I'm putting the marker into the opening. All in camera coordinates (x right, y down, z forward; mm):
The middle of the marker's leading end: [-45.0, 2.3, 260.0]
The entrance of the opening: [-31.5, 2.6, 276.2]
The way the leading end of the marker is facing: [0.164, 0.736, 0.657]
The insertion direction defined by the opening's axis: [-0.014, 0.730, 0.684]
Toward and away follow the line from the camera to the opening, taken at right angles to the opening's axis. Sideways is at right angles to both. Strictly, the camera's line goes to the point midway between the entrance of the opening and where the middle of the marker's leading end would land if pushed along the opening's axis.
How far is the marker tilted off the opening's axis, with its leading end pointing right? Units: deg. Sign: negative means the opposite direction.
+10
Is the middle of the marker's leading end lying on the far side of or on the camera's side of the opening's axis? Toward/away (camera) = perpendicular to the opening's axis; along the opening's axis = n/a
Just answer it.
Camera's side
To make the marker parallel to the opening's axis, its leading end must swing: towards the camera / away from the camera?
Away
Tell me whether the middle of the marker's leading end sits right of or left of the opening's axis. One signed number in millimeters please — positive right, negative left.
-15.5
